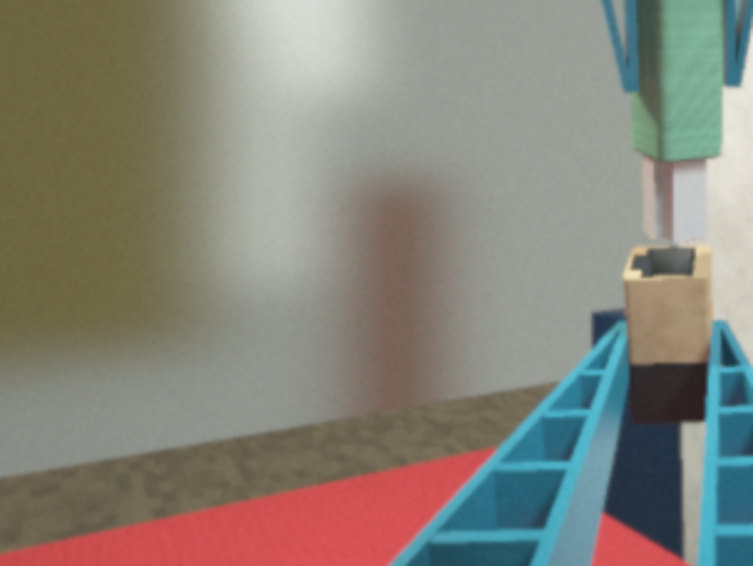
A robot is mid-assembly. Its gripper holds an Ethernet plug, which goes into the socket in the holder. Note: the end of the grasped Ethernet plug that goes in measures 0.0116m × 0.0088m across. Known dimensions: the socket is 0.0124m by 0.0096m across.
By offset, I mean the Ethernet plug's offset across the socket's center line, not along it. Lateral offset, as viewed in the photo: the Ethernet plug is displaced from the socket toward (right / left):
Right
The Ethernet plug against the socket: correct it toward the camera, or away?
toward the camera
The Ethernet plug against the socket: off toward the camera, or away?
away
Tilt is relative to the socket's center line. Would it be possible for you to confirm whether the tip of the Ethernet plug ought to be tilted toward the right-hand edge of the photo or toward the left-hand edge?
It ought to be tilted toward the right-hand edge.
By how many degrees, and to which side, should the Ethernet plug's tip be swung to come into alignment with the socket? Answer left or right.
2 degrees, right
